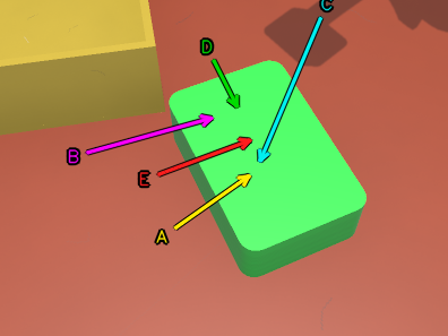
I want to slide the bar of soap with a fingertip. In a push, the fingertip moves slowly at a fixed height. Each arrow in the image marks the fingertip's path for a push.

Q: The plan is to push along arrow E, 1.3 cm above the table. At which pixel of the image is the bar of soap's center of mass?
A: (262, 163)

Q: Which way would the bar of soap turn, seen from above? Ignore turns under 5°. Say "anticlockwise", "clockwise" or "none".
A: clockwise
